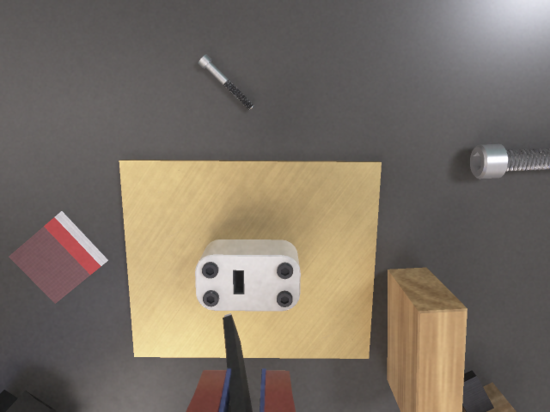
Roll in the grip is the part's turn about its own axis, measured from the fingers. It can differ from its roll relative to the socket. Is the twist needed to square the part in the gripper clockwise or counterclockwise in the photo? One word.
clockwise
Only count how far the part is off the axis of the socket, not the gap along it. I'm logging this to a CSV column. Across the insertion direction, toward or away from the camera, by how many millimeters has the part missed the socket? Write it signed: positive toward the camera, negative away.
-3.4
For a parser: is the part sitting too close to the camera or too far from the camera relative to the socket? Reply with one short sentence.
It is too far from the camera.
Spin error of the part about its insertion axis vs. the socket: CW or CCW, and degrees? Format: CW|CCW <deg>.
CCW 15.6
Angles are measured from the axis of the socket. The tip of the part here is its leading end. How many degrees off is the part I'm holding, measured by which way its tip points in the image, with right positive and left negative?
-9.6°
